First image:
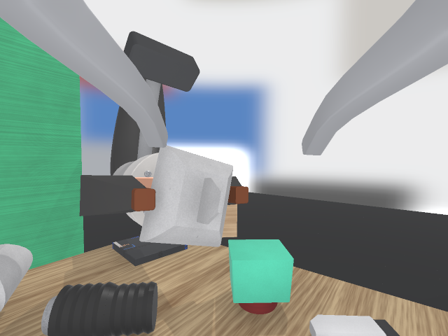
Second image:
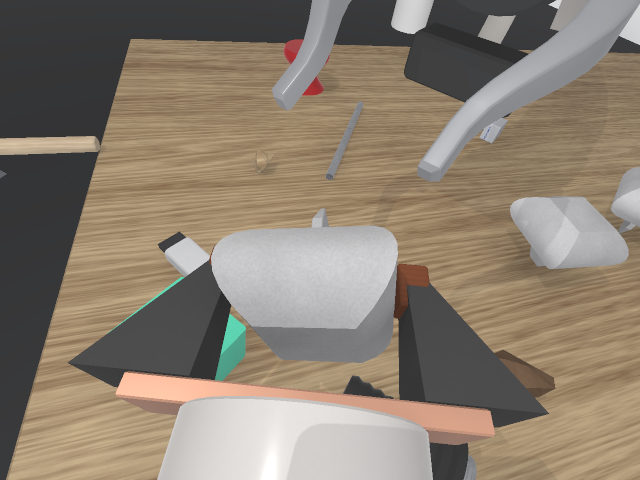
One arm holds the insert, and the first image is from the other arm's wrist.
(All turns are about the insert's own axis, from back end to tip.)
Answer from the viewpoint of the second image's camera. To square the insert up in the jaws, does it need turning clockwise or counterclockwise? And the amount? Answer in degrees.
Clockwise, 12°
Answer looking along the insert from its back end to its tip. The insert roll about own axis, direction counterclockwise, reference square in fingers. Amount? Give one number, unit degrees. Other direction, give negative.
12
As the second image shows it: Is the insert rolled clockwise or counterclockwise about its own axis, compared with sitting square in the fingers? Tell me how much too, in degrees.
Counterclockwise, 12°
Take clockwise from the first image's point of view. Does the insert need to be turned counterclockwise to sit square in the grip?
Yes
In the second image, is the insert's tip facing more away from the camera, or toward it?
Away
